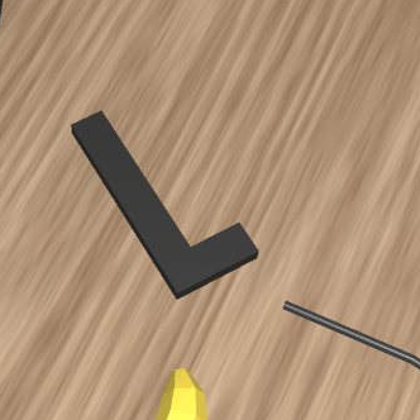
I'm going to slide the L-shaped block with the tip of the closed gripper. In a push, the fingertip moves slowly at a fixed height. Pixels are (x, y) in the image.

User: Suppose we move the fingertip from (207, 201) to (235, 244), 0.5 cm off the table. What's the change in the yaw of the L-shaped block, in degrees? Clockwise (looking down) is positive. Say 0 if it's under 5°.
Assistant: 9
